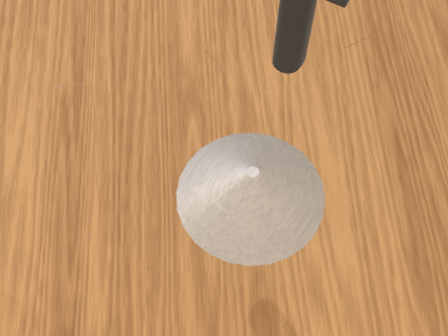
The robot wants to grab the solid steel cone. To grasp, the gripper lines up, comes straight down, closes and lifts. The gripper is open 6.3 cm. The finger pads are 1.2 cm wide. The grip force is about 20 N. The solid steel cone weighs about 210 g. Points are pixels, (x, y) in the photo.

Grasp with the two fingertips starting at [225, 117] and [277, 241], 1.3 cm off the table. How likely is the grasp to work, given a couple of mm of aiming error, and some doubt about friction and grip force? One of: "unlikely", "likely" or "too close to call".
unlikely
